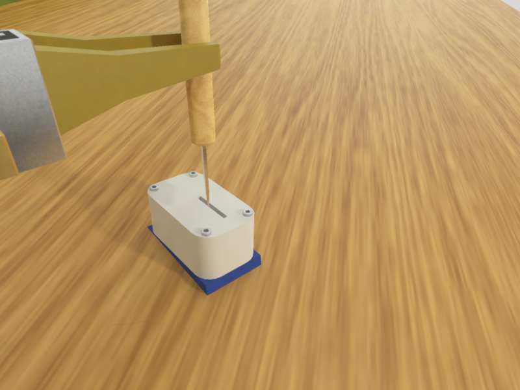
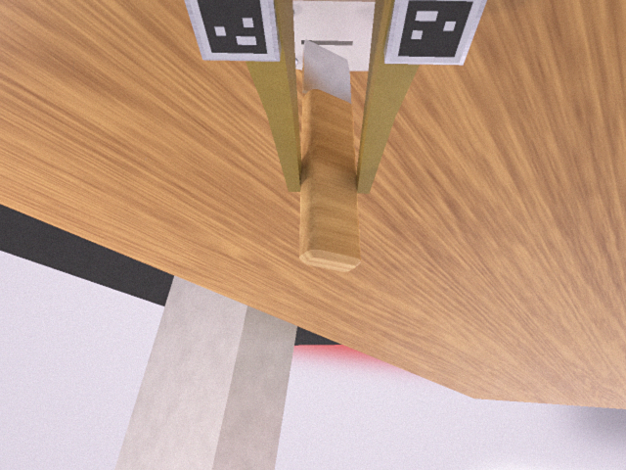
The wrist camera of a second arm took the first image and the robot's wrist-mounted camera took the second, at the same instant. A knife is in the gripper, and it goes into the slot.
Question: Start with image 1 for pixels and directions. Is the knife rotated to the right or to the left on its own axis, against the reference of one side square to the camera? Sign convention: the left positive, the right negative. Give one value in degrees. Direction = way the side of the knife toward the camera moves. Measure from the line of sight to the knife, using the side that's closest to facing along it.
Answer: -2

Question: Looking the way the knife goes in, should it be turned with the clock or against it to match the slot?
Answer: Against it

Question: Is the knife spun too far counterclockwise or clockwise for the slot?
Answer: Clockwise

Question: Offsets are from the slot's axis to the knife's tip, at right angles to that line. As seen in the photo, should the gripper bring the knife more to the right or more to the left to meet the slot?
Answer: It should bring it more to the right.

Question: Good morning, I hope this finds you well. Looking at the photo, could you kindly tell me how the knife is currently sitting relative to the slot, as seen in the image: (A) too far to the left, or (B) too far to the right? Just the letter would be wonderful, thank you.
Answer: A

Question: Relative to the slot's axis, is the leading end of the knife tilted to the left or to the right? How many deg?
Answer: Right, 1°

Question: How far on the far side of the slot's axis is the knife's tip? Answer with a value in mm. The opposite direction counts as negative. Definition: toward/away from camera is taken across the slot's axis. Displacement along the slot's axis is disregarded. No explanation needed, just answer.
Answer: -1.5

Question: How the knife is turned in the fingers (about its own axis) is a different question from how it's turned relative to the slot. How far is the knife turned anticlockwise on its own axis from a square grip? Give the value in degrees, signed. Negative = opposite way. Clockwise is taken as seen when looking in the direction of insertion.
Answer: -30

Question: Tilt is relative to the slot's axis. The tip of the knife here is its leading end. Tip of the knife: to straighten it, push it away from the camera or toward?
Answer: Away

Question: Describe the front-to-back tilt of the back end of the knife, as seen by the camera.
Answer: Leaning away from the camera
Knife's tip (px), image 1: (206, 195)
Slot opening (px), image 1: (211, 206)
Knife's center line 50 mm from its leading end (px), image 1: (200, 103)
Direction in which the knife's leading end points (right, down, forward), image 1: [-0.01, 0.86, 0.51]
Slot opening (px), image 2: (326, 42)
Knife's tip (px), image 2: (326, 50)
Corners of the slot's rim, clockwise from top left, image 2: (300, 40), (352, 41), (352, 45), (301, 44)
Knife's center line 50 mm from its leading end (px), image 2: (328, 132)
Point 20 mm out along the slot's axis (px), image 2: (325, 72)
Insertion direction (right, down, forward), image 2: [0.03, -0.90, 0.43]
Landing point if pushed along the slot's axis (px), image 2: (327, 37)
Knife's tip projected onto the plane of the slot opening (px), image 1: (207, 208)
